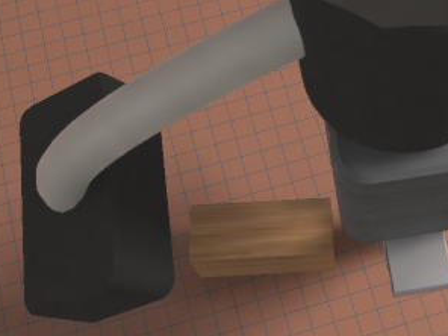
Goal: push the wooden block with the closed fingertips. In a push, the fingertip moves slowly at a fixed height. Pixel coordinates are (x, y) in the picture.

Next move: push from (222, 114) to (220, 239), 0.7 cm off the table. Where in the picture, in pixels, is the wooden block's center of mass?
(264, 238)

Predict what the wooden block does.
It slides, and turns counterclockwise by about 35° (seen from above).
